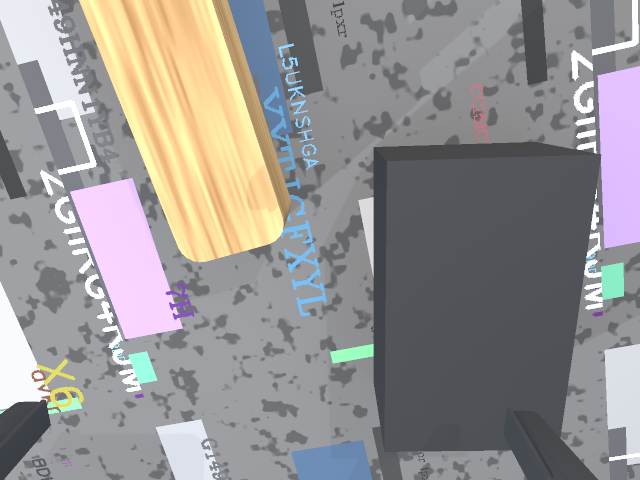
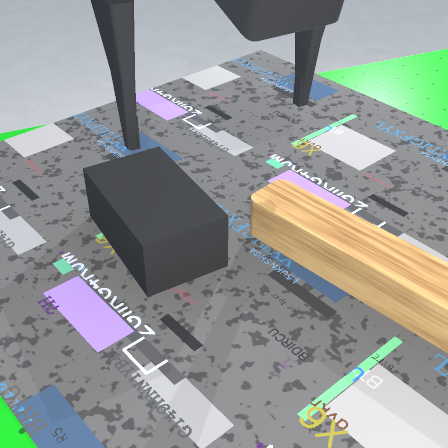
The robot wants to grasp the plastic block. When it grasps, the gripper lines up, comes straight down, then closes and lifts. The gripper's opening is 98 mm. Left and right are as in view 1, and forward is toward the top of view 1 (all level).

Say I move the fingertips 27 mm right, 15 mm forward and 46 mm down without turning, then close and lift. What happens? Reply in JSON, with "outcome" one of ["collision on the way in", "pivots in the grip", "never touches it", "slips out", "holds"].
{"outcome": "holds"}

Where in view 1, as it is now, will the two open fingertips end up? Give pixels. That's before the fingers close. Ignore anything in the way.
(218, 273) and (545, 277)

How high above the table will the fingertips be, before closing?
7 mm
